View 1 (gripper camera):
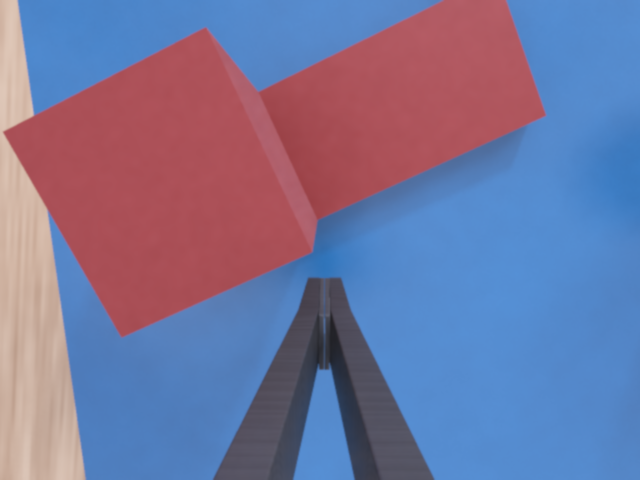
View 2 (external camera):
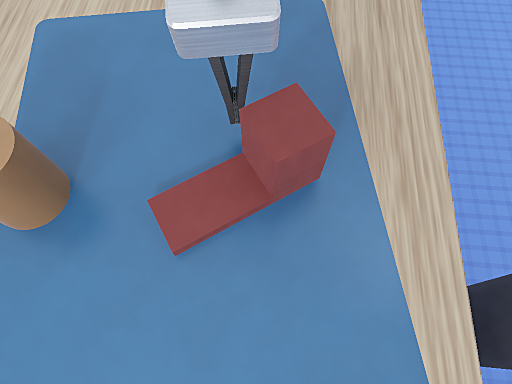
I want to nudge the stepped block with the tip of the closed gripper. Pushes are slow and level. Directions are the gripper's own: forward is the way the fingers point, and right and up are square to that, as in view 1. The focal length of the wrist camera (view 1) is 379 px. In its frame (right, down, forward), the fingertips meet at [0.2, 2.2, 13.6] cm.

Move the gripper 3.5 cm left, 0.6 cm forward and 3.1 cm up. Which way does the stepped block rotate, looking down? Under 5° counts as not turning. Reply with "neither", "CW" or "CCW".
CW
